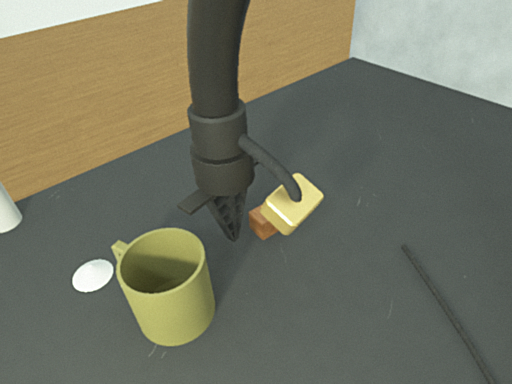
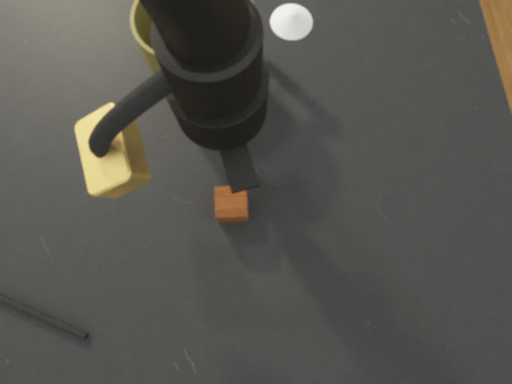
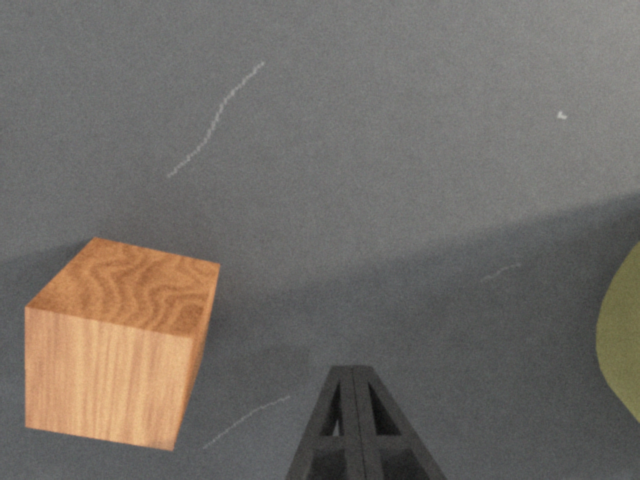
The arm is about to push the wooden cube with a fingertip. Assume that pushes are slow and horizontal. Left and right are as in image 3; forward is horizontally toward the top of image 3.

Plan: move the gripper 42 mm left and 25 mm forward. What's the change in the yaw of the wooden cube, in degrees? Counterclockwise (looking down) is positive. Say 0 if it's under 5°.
36
